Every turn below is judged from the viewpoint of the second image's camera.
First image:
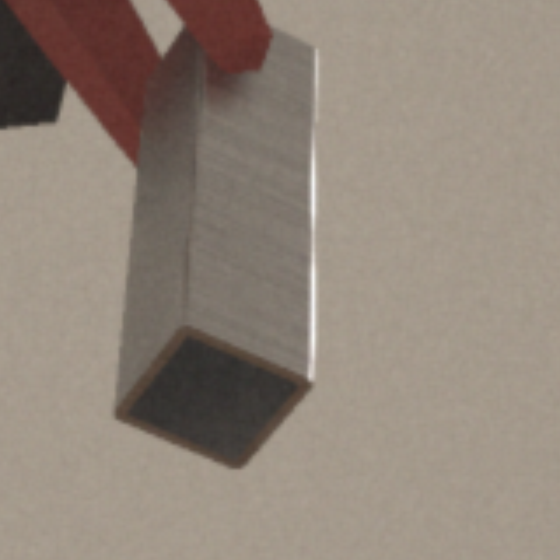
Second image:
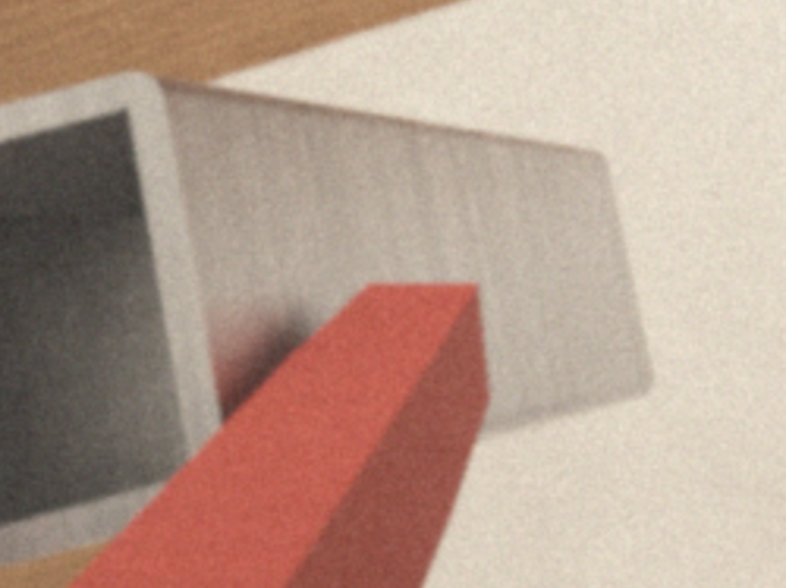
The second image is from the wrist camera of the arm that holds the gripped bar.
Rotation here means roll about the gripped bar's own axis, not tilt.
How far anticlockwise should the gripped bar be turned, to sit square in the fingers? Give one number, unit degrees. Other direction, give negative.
-16

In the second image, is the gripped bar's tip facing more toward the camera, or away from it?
away

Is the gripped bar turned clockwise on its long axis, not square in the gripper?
no
